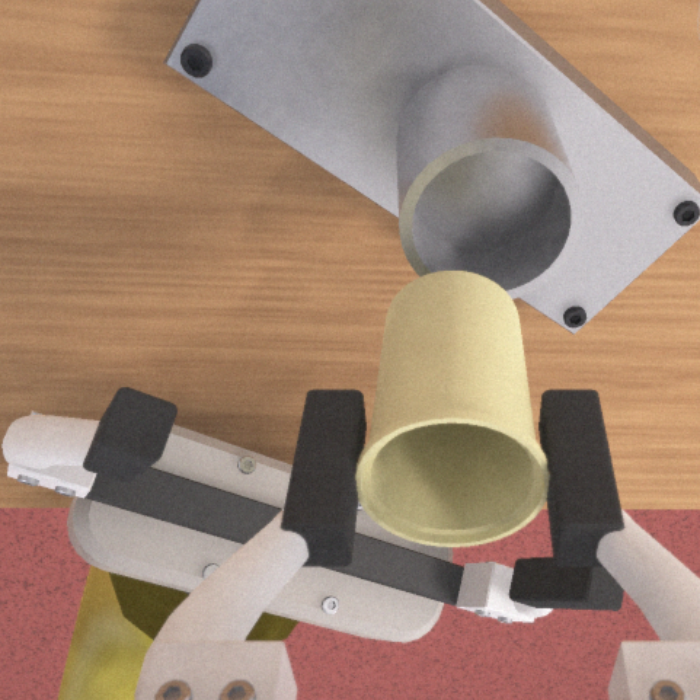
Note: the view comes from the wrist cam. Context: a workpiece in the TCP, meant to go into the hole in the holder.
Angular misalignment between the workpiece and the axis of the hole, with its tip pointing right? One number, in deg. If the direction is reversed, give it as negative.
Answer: +4

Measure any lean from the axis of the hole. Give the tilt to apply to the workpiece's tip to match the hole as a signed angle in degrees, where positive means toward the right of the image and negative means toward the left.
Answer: -4°

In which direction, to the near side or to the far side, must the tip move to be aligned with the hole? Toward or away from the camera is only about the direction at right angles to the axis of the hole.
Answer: Near side

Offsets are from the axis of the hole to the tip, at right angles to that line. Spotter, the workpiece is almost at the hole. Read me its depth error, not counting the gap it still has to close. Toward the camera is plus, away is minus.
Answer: -16 mm

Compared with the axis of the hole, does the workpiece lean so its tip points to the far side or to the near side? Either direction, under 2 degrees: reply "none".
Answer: none

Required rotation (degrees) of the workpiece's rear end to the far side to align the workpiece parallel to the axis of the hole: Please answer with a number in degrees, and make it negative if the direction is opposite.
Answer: +1

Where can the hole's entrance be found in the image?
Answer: (491, 227)

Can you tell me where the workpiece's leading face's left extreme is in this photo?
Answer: (387, 334)

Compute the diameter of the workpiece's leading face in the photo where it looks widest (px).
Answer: 133

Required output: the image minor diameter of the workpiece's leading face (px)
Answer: 106

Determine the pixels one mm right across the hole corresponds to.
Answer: 4.9

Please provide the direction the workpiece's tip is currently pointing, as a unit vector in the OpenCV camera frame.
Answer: [0.00, -0.69, 0.72]

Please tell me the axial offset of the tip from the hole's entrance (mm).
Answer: 11

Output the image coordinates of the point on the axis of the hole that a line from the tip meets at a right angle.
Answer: (497, 255)

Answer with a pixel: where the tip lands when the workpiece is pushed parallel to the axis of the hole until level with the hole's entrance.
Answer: (449, 297)

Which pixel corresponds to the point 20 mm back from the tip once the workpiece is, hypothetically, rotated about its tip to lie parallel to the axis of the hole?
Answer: (459, 390)
